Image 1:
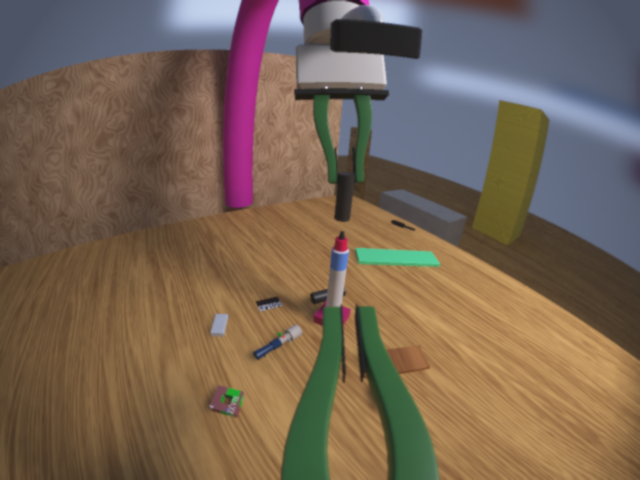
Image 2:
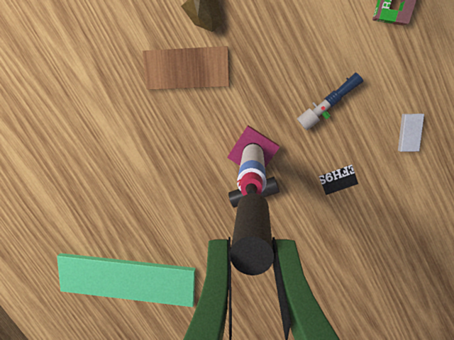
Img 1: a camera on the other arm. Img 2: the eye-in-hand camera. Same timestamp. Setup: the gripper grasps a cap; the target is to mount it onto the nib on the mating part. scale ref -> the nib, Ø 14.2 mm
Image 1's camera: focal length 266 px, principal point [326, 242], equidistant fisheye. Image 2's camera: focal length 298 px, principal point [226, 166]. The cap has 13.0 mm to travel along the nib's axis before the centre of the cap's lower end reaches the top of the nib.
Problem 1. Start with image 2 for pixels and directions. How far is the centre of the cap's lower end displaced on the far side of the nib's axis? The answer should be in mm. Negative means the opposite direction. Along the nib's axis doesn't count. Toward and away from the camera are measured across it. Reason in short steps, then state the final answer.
Image 2: leading end at [253, 207], nib at [251, 193]
Image 1: leading end at [342, 218], nib at [342, 231]
Let g be the gap along the axis, d the offset away from image 2's camera, and s the offset to the right in image 2
s ≈ 1.3 mm
In image 2 it looks 7.4 mm out along the axis: 0.34 g + 0.94 d - 0.01 s = 7.4
In image 1 it looks 13.0 mm out along the axis: 0.91 g + 0.41 d - 0.07 s = 13.0
Solving: g = 12.9 mm, d = 3.2 mm
Answer: 3.2
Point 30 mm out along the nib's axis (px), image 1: [345, 204]
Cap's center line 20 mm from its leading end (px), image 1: [344, 200]
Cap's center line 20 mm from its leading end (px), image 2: [252, 224]
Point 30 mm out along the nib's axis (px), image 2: [250, 215]
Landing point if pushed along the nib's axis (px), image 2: [253, 198]
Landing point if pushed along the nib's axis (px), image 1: [340, 230]
